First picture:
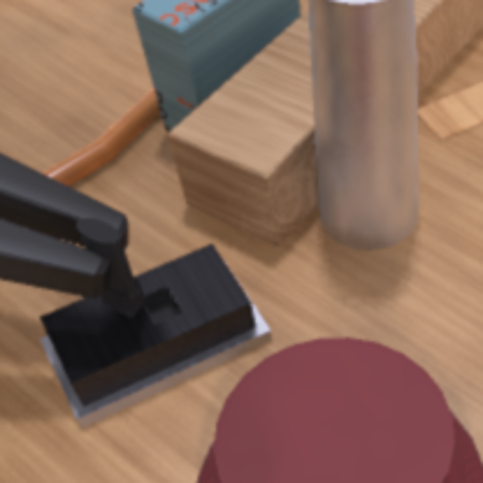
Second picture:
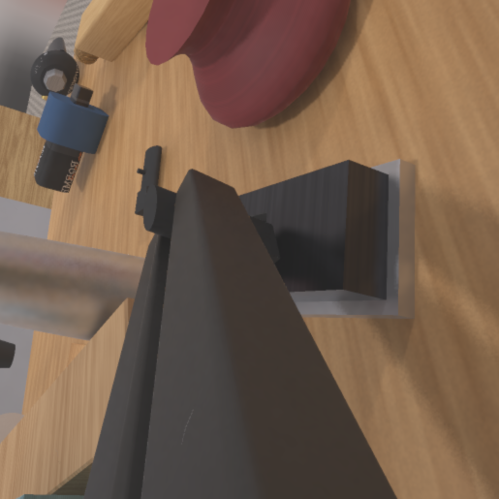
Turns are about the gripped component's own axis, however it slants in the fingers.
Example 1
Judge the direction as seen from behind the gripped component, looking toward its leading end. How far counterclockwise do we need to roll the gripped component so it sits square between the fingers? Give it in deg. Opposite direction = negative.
16

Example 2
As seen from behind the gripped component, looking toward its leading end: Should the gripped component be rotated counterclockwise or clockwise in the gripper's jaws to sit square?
Counterclockwise

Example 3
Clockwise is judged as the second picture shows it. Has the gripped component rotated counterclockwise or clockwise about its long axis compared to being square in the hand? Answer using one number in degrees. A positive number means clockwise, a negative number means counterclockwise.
16

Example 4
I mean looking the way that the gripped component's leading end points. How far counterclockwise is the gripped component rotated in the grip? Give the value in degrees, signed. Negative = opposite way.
-16
